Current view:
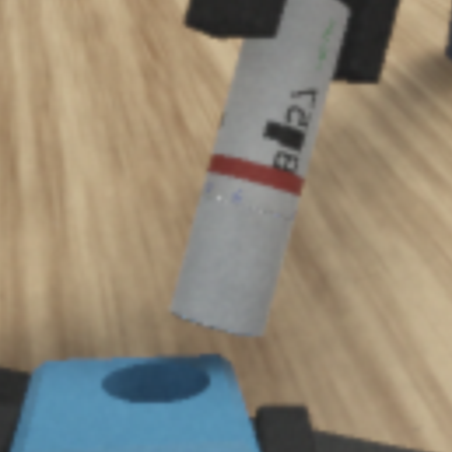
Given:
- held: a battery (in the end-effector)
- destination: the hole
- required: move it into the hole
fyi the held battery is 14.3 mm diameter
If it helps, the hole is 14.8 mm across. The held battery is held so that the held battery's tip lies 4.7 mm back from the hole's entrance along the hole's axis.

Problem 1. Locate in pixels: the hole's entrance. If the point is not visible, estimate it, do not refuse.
(156, 381)
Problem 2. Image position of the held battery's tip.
(215, 324)
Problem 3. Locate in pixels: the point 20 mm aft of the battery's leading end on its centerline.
(251, 192)
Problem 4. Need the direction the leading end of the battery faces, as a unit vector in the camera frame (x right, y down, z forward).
[-0.26, 0.96, -0.05]
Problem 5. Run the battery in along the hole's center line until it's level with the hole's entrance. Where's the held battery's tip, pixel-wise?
(215, 355)
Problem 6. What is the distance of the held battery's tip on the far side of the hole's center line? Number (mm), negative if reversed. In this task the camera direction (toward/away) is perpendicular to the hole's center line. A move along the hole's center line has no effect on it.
10
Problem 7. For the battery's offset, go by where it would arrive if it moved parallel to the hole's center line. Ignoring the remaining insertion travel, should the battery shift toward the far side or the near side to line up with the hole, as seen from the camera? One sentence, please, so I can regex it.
It should shift toward the near side.
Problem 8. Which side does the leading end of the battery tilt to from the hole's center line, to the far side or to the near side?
near side
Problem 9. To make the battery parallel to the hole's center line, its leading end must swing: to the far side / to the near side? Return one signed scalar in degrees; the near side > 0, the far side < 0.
-11
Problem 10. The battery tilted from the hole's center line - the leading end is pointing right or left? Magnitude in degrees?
16° left
